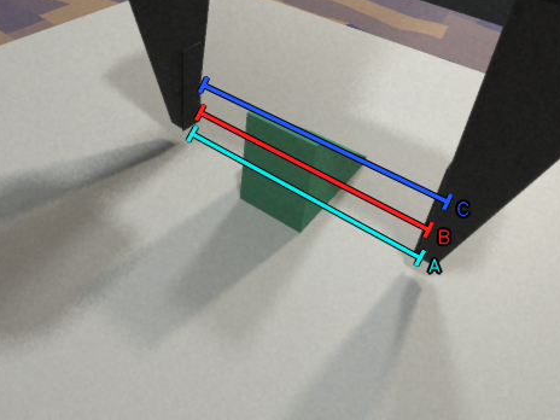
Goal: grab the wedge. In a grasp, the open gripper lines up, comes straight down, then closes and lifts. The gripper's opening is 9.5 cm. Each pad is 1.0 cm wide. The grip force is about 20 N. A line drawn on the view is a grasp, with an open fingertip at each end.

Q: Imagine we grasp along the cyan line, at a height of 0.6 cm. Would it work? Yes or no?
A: Yes
